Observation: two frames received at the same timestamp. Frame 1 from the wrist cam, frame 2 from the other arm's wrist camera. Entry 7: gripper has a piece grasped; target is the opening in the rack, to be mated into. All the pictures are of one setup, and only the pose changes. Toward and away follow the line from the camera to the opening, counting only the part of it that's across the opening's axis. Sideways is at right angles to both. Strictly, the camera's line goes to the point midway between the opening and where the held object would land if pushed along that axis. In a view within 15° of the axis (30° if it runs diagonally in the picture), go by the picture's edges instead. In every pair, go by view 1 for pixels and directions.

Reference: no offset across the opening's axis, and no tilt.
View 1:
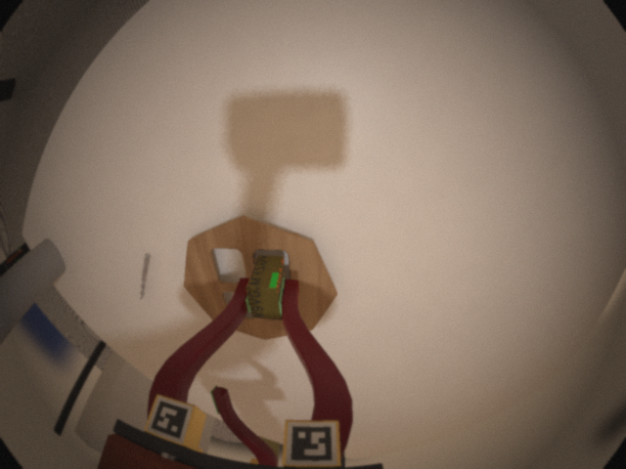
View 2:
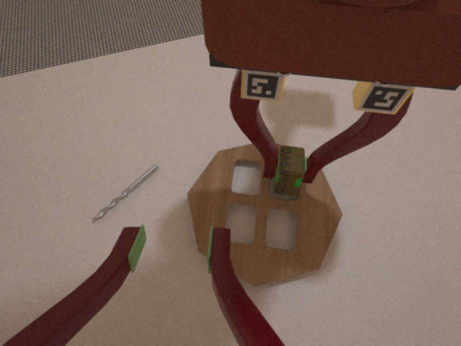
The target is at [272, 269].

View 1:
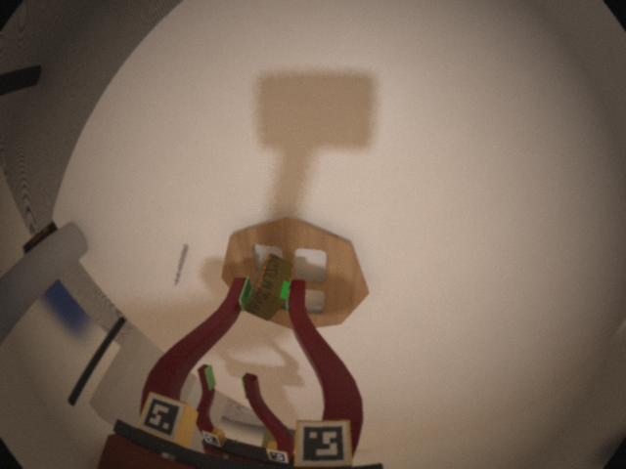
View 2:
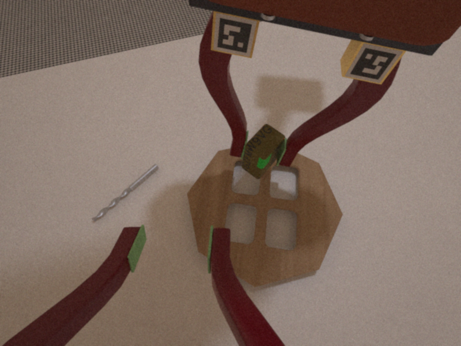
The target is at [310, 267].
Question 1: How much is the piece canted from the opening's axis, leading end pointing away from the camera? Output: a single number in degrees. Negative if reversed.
-0.1

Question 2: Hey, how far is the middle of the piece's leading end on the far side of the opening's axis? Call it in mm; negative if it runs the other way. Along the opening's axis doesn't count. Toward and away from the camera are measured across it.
0
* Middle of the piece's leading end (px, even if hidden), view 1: [274, 270]
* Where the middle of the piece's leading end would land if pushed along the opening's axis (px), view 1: [279, 257]

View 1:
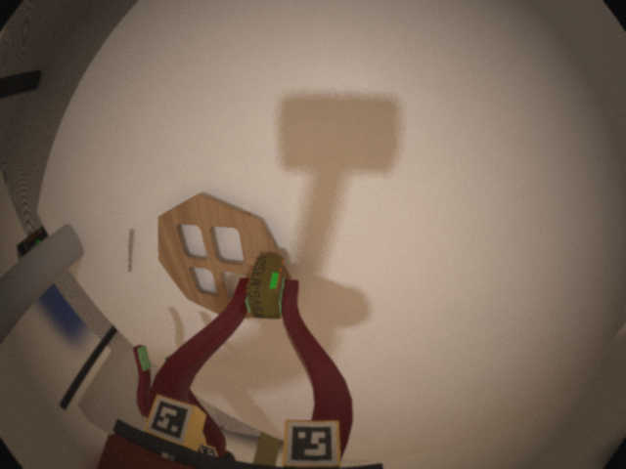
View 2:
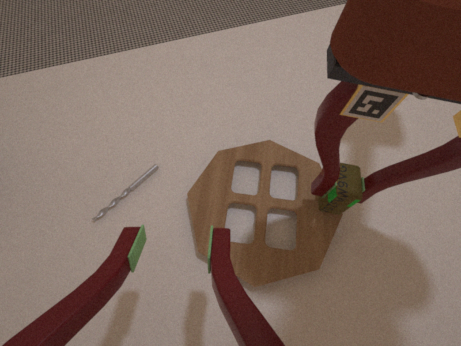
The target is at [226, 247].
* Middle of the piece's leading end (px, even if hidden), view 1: [271, 270]
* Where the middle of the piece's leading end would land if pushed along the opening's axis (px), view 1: [273, 265]

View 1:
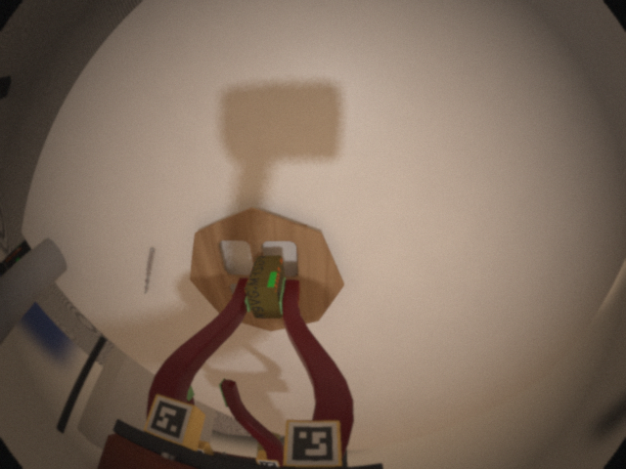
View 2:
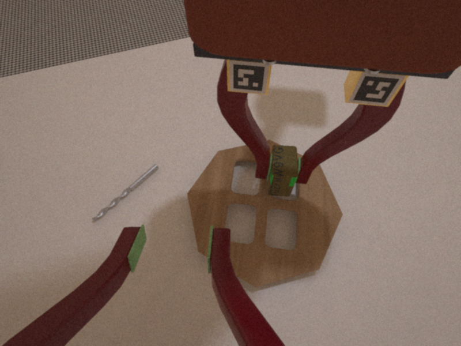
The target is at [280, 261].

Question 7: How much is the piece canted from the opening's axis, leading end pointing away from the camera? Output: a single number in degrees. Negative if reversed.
1.8

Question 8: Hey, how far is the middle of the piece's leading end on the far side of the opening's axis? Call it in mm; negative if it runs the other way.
4
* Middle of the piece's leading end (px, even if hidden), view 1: [271, 271]
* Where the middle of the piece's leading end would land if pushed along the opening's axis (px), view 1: [272, 265]
